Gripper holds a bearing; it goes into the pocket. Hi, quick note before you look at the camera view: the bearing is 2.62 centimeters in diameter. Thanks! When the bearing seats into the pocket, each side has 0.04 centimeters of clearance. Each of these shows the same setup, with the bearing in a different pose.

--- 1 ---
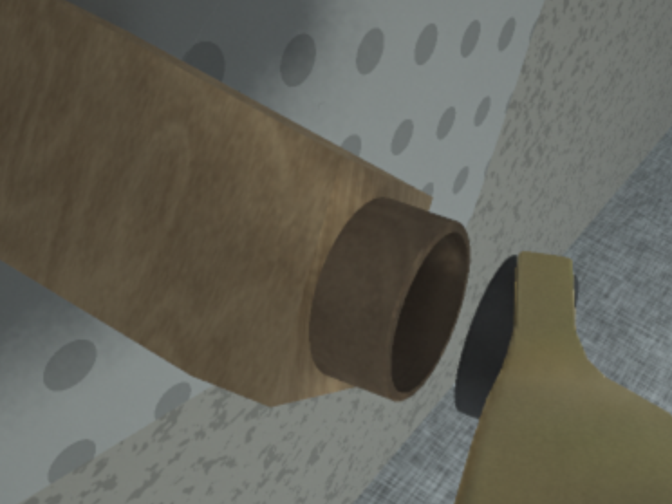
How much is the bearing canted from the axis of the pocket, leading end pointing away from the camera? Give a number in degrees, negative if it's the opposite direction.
0
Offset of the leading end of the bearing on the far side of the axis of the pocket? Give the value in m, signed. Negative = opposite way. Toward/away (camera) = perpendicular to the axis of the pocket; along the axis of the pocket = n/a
0.000
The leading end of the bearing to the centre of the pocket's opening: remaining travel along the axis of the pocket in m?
0.010 m

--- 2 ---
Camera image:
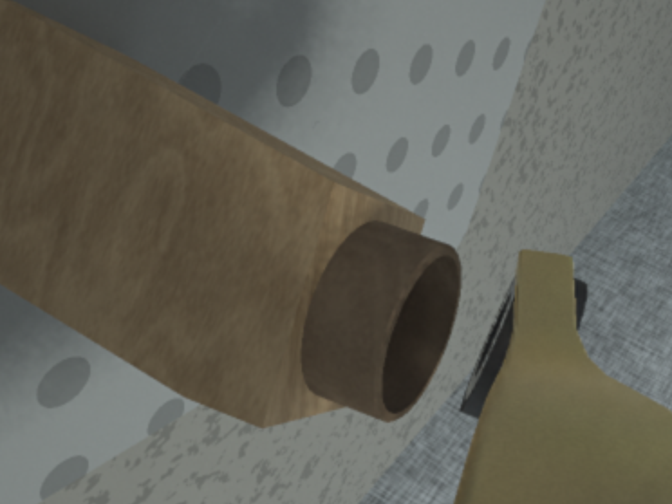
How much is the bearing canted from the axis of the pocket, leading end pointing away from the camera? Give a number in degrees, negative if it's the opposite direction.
-17
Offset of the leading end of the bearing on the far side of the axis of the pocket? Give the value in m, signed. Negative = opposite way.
-0.003
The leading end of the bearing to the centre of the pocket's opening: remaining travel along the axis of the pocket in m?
0.012 m

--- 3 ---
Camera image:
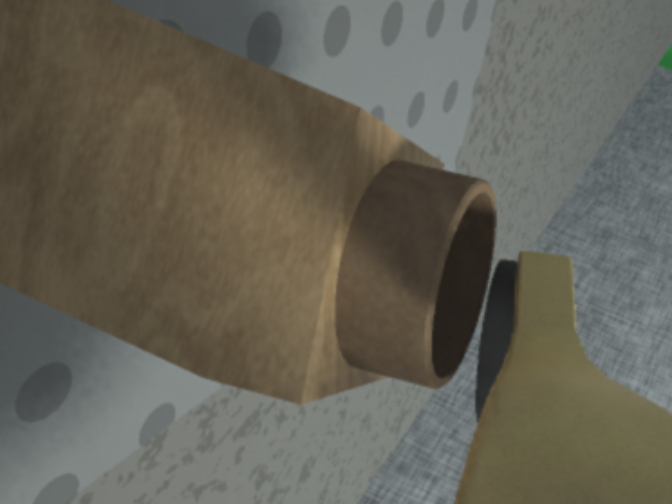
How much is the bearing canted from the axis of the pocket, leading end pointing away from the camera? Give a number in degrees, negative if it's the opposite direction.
-4
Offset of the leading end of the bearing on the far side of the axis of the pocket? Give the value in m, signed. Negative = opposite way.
+0.010
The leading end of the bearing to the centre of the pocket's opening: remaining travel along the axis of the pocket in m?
0.004 m

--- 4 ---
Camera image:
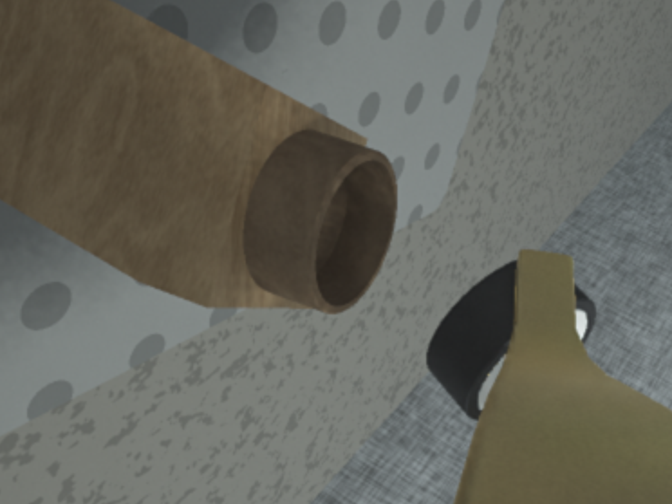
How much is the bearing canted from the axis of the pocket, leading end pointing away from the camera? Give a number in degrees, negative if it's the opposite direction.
+14
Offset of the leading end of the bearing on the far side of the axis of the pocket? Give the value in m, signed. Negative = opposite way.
-0.010
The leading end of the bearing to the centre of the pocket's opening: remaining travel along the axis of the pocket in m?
0.031 m

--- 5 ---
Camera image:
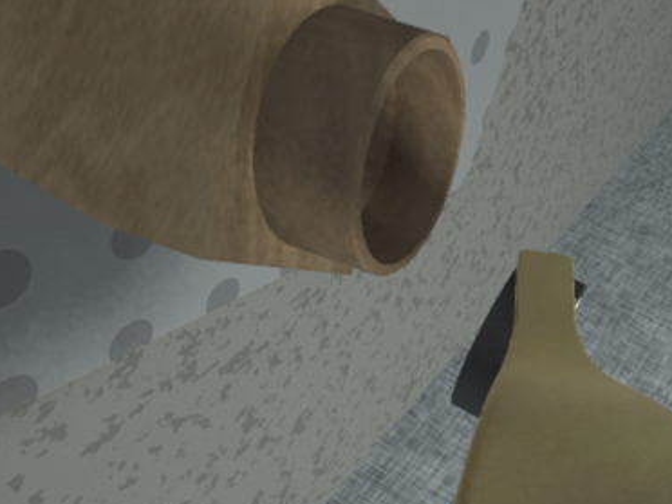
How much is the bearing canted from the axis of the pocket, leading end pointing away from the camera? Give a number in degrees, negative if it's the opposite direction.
-6
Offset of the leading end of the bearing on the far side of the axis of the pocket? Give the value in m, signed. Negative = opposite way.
+0.022
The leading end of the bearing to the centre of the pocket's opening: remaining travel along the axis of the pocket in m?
0.011 m

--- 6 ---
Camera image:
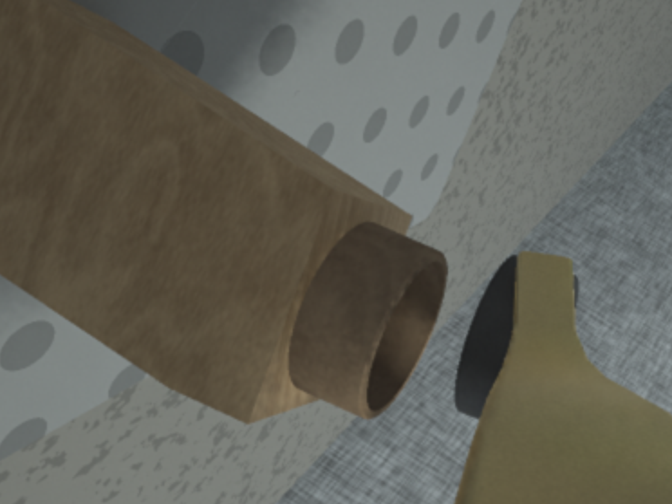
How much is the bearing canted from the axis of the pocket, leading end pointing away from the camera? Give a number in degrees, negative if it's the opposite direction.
+5
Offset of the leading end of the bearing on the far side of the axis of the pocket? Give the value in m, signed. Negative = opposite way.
-0.005
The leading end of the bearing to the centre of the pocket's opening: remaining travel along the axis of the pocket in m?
0.013 m

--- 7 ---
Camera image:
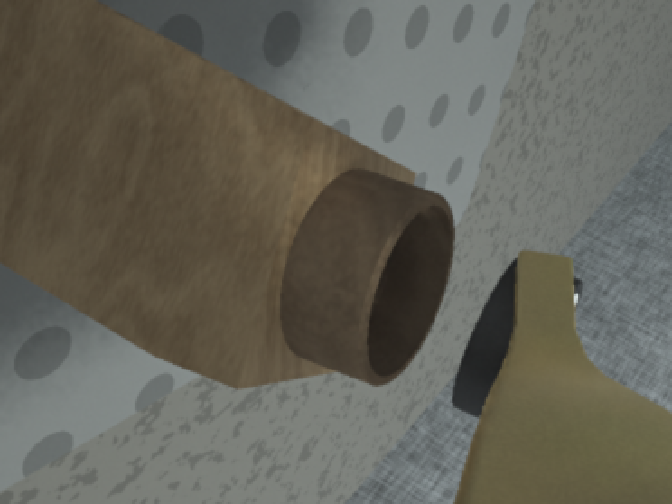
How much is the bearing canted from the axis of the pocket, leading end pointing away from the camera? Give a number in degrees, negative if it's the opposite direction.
-3
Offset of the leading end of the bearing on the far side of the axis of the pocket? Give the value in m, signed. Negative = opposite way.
+0.006
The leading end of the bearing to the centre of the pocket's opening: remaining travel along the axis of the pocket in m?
0.012 m
